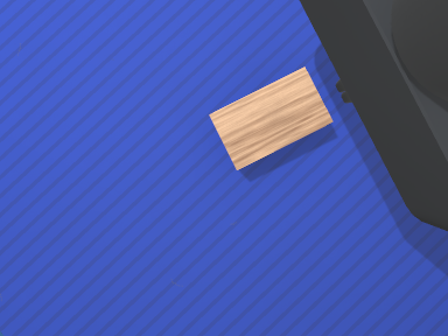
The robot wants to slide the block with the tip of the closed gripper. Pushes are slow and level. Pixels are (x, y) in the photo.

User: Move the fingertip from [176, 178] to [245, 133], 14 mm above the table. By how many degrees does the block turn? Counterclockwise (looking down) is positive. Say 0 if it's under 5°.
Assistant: 0
